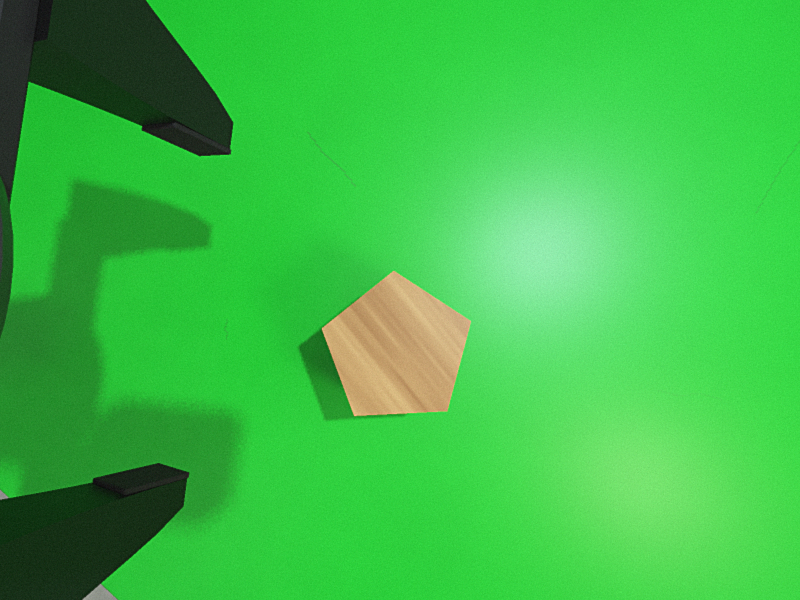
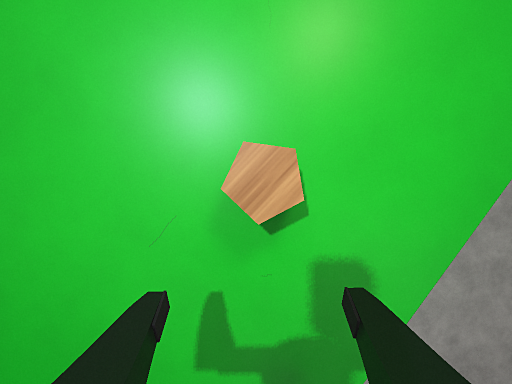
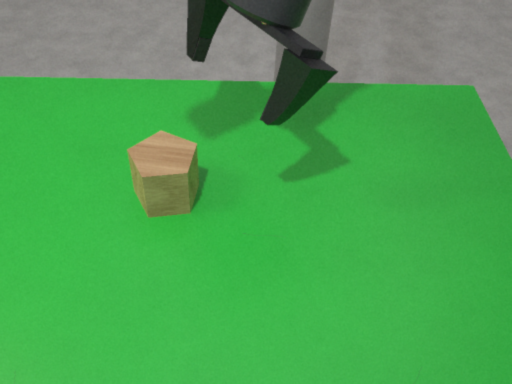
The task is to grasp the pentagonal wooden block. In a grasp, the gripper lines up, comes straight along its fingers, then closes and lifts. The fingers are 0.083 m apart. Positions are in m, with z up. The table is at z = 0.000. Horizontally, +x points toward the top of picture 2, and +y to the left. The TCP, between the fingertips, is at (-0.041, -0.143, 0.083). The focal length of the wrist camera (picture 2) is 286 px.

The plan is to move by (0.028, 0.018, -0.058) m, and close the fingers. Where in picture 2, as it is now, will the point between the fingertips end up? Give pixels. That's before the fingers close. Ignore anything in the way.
(228, 219)

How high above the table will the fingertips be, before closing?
0.024 m

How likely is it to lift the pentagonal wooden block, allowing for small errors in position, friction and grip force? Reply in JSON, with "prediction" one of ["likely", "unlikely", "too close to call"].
{"prediction": "unlikely"}
